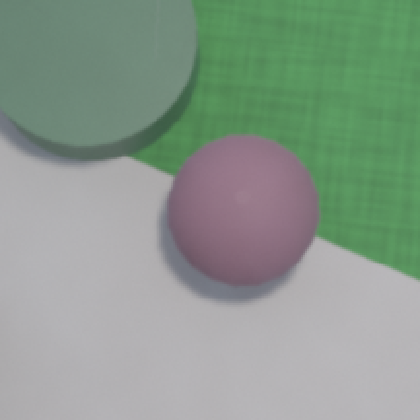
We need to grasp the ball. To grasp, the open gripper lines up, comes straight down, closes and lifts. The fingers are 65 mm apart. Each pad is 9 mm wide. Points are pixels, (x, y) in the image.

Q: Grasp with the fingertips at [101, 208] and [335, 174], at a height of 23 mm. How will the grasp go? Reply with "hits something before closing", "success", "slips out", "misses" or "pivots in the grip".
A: success
